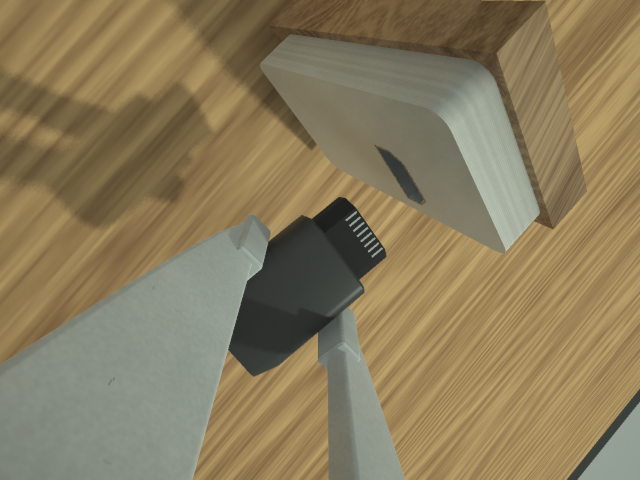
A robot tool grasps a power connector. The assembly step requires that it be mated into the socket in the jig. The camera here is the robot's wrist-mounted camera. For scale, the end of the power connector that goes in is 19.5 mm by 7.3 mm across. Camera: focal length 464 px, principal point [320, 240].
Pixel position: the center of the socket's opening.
[403, 178]
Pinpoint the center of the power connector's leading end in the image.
[365, 227]
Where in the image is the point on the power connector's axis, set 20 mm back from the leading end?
[305, 276]
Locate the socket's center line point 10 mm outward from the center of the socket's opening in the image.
[377, 206]
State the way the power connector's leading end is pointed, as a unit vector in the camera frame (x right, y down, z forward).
[0.77, -0.63, 0.13]
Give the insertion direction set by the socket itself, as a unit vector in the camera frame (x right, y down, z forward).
[0.68, -0.72, 0.09]
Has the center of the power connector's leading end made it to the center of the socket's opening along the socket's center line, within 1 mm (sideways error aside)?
no
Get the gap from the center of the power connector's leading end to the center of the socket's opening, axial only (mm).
15.9
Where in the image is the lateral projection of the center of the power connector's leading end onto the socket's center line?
[361, 222]
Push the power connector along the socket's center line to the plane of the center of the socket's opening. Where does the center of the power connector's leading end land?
[407, 182]
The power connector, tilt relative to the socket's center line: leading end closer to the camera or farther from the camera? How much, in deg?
3 deg farther
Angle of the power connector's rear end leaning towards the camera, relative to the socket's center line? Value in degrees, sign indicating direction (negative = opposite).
3
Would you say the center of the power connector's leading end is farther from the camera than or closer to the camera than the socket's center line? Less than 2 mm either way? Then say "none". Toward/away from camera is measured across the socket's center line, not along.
none
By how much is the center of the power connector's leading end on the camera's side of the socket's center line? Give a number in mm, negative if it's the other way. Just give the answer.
-0.9
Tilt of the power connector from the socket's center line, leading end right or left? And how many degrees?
7 deg right
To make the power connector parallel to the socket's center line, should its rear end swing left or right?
right
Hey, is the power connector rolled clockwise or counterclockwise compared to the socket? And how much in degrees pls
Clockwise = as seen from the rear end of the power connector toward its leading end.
23 deg counterclockwise
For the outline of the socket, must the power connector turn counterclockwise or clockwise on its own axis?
clockwise
